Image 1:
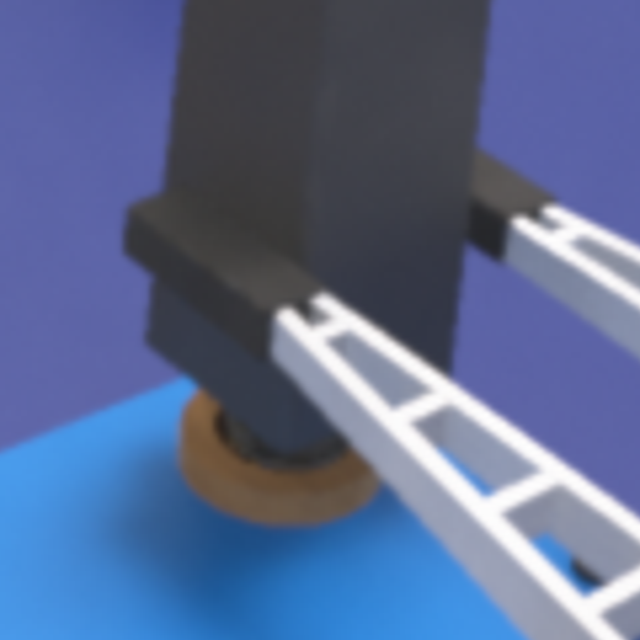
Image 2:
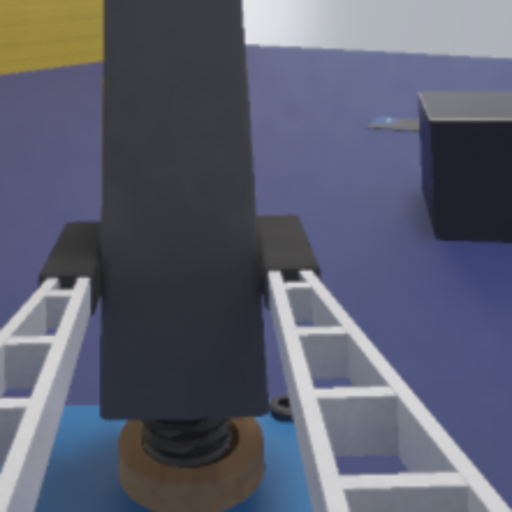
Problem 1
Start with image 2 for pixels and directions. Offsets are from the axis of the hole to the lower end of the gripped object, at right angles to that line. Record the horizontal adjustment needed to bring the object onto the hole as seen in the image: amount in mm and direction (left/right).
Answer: 0.7 mm right

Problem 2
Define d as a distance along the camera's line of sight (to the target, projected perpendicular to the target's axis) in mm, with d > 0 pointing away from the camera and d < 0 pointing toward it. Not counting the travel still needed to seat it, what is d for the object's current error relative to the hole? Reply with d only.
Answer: -1.6

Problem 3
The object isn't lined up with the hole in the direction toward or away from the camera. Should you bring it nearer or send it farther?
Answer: Farther

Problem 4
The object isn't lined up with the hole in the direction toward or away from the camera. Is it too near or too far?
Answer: Too near
